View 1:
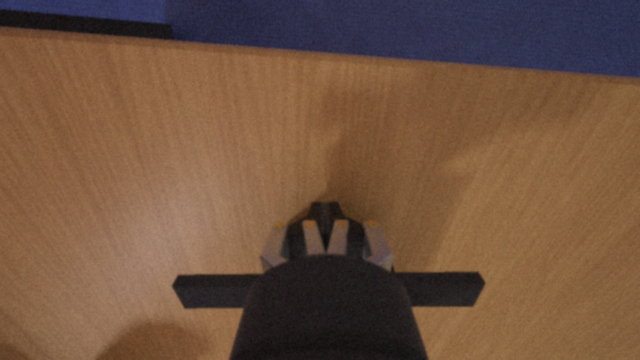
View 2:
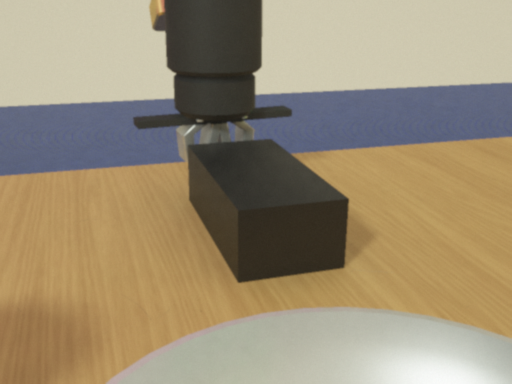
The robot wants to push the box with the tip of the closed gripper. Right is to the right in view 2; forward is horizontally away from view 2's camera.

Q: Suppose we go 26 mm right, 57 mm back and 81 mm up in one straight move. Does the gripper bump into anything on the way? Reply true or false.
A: true
